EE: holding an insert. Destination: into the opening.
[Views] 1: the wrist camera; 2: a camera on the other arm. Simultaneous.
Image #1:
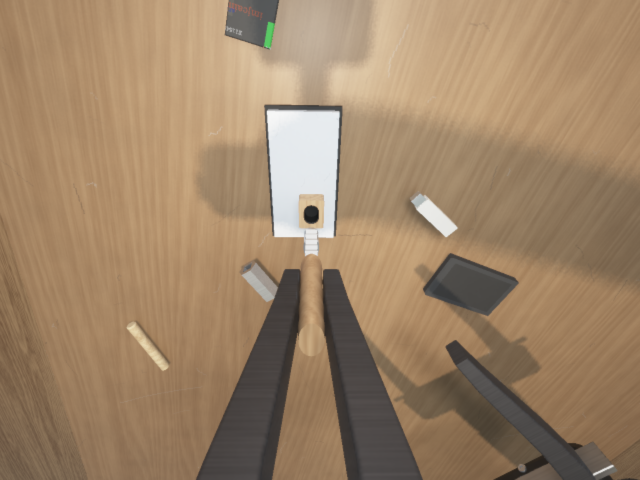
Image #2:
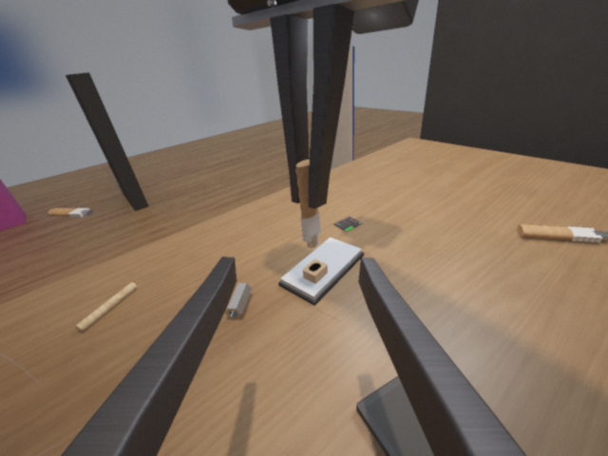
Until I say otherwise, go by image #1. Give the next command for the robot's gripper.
It's lined up and straight, so slide it straight in.
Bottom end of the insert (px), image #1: (311, 235)
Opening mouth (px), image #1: (311, 214)
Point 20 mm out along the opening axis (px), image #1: (311, 231)
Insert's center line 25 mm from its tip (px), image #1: (311, 263)
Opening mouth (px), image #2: (314, 266)
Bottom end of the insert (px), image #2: (312, 244)
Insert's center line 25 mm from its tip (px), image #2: (310, 219)
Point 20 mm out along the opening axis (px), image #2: (313, 248)
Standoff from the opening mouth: 24.2 mm
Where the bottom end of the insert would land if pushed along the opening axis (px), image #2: (314, 267)
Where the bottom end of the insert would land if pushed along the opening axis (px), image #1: (311, 214)

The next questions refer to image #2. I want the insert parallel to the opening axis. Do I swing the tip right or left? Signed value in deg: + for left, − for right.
0
